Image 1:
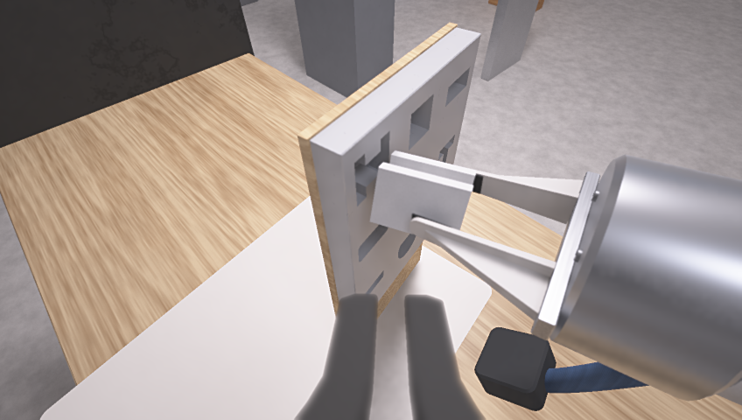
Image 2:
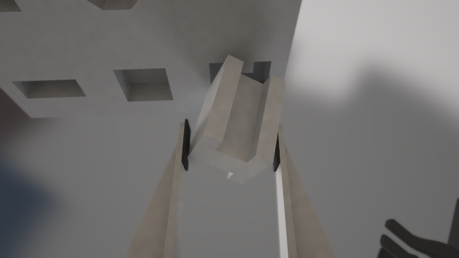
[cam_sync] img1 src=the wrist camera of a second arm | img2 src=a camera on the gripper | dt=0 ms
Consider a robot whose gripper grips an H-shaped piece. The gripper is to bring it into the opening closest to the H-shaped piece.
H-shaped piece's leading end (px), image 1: [382, 185]
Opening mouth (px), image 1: [373, 169]
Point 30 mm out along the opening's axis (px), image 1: [426, 193]
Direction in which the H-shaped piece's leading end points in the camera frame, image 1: [-0.94, -0.27, 0.22]
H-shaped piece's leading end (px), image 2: [244, 86]
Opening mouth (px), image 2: [239, 82]
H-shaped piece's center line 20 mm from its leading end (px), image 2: [235, 119]
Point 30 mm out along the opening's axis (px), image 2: [243, 133]
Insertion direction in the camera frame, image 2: [-0.03, -0.85, 0.53]
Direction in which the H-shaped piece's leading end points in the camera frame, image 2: [0.22, -0.81, 0.54]
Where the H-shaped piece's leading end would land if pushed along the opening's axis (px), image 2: [243, 75]
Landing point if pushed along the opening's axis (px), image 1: [371, 179]
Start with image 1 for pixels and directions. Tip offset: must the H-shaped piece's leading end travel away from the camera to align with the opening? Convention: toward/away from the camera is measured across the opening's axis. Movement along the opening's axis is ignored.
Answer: No
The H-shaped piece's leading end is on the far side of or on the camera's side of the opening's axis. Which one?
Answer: Far side
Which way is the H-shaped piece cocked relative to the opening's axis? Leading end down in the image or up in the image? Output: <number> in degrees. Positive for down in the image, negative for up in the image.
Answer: 10
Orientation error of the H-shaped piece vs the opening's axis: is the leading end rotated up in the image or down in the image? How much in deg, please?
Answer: Down, 10 degrees
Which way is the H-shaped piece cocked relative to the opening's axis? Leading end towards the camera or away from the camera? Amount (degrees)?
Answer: Towards, 11 degrees
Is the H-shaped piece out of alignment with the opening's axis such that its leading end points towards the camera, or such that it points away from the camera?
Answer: Towards
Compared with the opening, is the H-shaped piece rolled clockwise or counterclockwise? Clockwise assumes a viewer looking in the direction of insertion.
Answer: Clockwise
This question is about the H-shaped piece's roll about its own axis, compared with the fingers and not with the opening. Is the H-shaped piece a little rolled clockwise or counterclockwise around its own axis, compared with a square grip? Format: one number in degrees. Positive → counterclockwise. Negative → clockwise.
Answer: -23
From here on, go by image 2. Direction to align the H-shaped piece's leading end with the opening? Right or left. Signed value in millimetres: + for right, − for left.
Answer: -2.2
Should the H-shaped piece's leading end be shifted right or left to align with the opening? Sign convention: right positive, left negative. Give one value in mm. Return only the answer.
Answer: -2.2
